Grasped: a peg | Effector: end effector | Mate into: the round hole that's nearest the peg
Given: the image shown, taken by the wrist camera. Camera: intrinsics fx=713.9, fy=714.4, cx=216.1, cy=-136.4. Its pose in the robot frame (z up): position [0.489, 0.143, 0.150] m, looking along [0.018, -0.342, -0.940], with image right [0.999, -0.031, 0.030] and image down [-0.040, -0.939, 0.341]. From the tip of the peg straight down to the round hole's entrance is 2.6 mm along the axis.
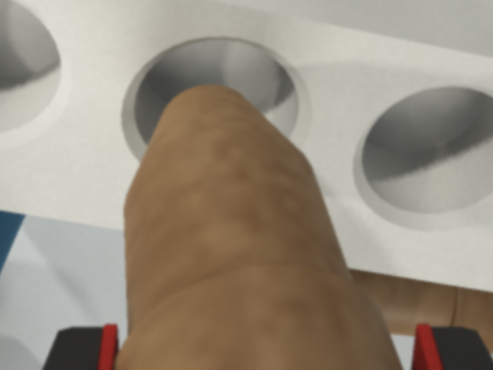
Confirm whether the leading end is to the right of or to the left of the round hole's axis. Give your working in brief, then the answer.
Leading end at (206, 122), round hole at (217, 118)
Gap along the axis ≈ 2.6 mm
Pushed straight in, it lands at (206, 111)
Its miss has a component of 10.7 px to the left
Scale that way ≈ 6.05 px/mm
Offset = 10.7 / 6.05 = 1.8 mm
=> left
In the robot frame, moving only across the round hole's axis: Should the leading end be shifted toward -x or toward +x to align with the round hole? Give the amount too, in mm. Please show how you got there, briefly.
Move to the right ≈ 1.8 mm, along [1.00, 0.00, 0.00]
Move further from the camera ≈ 1.5 mm, along [0.00, -1.00, 0.00]
x: 1.8 × 1.0 + 1.5 × 0.0 = 1.8 mm
=> +x, 1.8 mm
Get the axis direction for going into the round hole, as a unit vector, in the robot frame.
[0.00, 0.00, -1.00]
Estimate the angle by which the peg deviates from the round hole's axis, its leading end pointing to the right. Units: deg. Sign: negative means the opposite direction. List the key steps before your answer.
Leading end at (206, 122)
30 mm back along its center line: (238, 293)
If it were straight, that would be at (210, 289)
The difference has a component of 28.3 px to the right
At about 8.16 px/mm, that's 28.3 / 8.16 = 3.5 mm
Its back end leans asin(3.5 / 30) = 7° that way, so its leading end points to the left
=> -7
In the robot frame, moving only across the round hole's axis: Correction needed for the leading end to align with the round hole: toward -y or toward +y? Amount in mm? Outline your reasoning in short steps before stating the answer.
Move to the right ≈ 1.8 mm, along [1.00, 0.00, 0.00]
Move further from the camera ≈ 1.5 mm, along [0.00, -1.00, 0.00]
y: 1.8 × 0.0 + 1.5 × -1.0 = -1.5 mm
=> -y, 1.5 mm
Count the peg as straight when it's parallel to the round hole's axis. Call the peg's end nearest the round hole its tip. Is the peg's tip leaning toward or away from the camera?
It's leaning toward the camera.
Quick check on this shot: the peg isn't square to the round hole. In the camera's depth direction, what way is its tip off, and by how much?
Toward the camera, 2°
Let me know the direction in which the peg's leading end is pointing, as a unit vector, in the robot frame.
[-0.12, 0.04, -0.99]
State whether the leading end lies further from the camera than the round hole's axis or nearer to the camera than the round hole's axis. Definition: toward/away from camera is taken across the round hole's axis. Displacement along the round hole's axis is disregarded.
nearer
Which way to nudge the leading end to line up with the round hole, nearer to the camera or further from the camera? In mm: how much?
further, 1.5 mm
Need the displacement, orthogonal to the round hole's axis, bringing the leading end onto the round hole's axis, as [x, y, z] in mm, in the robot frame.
[1.8, -1.5, 0.0]
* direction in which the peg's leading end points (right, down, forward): [-0.15, -0.37, 0.92]
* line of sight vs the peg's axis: 42°
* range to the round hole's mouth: 12.6 cm
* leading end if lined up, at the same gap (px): (217, 129)
